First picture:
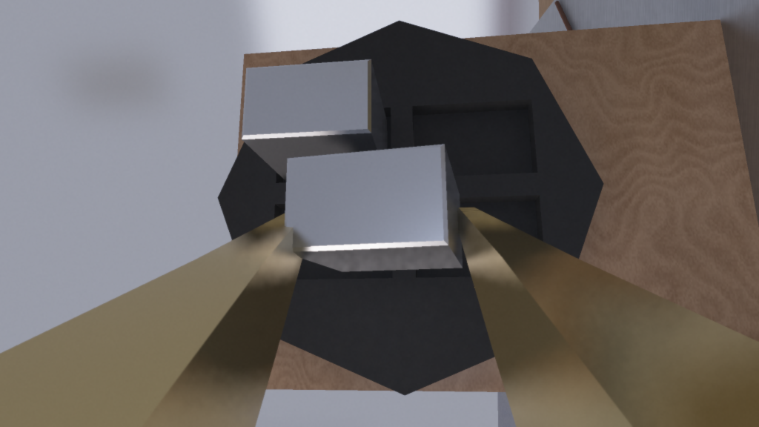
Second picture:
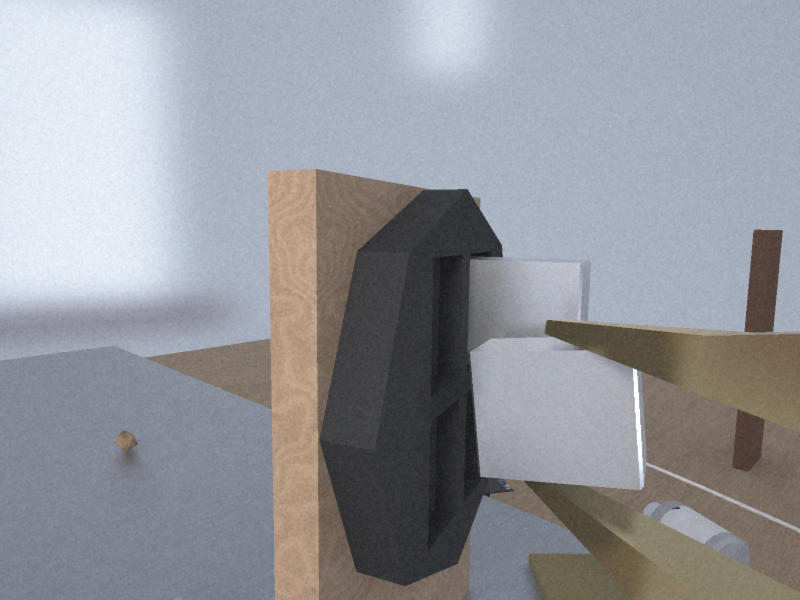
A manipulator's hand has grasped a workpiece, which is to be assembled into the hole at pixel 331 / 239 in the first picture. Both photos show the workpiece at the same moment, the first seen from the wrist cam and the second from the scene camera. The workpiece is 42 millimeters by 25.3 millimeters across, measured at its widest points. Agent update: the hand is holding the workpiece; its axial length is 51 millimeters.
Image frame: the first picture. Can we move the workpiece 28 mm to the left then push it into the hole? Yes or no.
No. Tilt the workpiece's rear end 7 degrees to the right, pivoting on its leading end. Then make that move, and push it straight in.
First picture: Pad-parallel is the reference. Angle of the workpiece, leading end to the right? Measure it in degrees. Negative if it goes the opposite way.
13
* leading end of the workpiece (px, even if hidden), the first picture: [400, 233]
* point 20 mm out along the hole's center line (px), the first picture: [319, 230]
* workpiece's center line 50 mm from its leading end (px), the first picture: [362, 198]
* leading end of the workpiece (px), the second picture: [483, 404]
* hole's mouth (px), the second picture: [447, 322]
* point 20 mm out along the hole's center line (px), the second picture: [503, 326]
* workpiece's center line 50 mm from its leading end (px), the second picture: [639, 408]
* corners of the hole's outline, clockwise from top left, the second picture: [433, 257], [462, 254], [459, 376], [430, 397]
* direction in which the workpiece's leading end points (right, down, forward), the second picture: [-0.90, 0.05, 0.43]
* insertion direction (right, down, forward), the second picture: [-0.91, -0.06, 0.42]
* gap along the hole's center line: 14 mm
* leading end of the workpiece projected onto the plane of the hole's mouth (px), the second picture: [444, 398]
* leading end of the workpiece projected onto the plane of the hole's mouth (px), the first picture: [403, 240]
